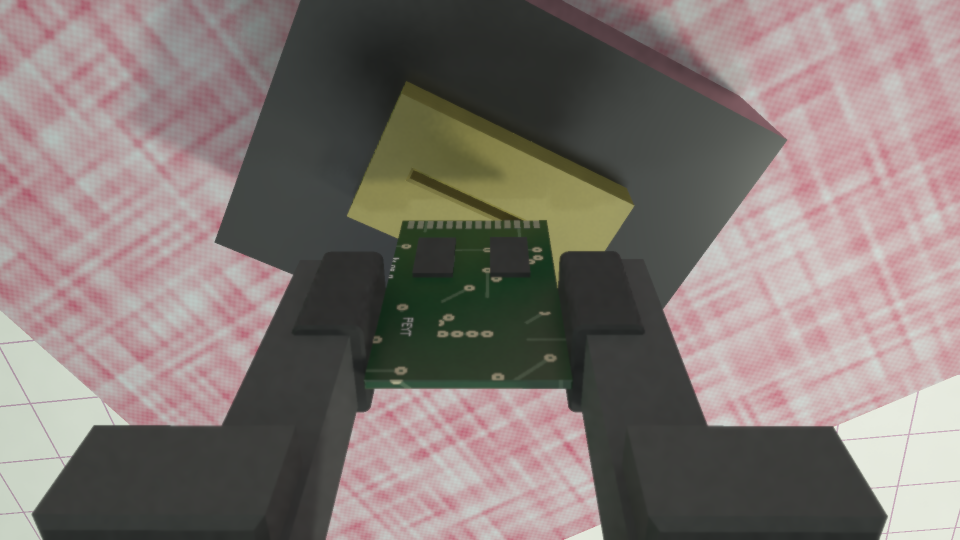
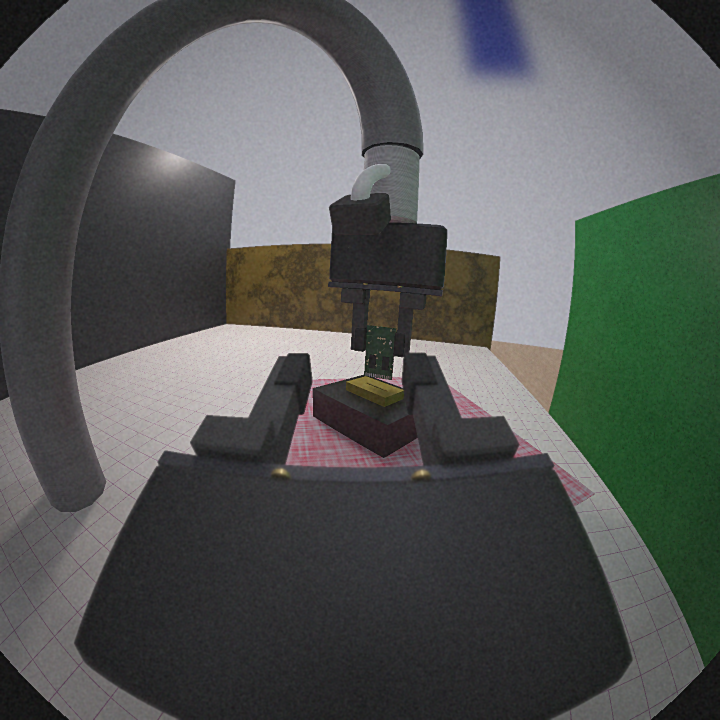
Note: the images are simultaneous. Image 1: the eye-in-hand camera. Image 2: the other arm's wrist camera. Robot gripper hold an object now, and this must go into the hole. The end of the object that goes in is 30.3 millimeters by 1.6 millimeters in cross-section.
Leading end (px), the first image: [474, 223]
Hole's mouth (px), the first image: [474, 204]
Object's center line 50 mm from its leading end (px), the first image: [468, 367]
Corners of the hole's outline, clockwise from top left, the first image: [413, 171], [537, 228], [533, 235], [409, 179]
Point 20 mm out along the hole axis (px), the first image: [473, 245]
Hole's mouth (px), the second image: [377, 387]
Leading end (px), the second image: [377, 377]
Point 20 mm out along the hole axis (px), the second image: [378, 369]
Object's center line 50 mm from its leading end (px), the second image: [381, 330]
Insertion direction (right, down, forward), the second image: [-0.05, 0.96, 0.27]
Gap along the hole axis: 1.04 cm
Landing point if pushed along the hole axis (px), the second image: [377, 387]
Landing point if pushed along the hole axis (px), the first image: [475, 203]
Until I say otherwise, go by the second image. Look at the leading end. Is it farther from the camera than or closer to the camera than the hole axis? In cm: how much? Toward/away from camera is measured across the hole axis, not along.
Closer, 0.02 cm
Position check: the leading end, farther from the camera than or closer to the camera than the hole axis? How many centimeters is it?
Closer, 0.02 cm
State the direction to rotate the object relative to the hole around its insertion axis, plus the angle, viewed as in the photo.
clockwise, 27°
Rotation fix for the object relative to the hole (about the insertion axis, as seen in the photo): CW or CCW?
CW
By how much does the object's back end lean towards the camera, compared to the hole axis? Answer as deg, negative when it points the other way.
0
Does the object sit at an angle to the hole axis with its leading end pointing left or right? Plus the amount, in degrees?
0°
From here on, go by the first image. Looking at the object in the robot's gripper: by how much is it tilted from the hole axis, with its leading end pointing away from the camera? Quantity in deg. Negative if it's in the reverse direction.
0
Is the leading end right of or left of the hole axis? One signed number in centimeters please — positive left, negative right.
-0.01
